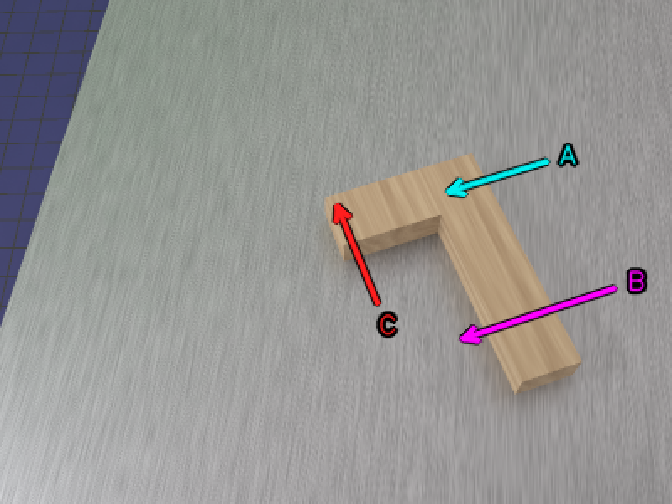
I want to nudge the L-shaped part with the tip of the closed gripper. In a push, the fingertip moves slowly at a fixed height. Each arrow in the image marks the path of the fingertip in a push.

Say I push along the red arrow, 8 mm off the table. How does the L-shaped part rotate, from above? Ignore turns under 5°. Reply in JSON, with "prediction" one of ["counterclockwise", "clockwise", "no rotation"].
{"prediction": "clockwise"}

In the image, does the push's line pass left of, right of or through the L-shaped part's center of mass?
Left of it

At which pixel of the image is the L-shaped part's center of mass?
[458, 251]

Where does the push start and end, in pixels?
From [377, 303] to [337, 206]
